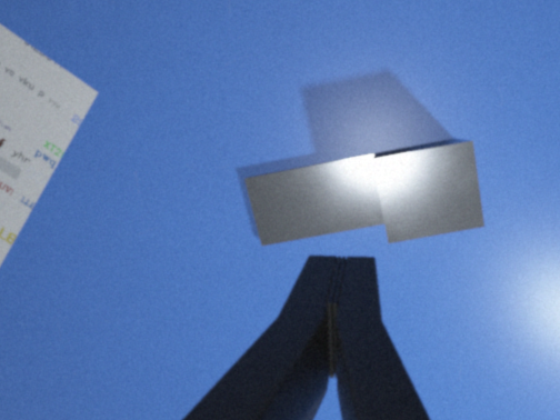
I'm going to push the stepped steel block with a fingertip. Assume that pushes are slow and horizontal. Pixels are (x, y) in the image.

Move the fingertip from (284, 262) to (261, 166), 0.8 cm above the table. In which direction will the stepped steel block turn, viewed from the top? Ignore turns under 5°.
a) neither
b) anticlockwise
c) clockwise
c
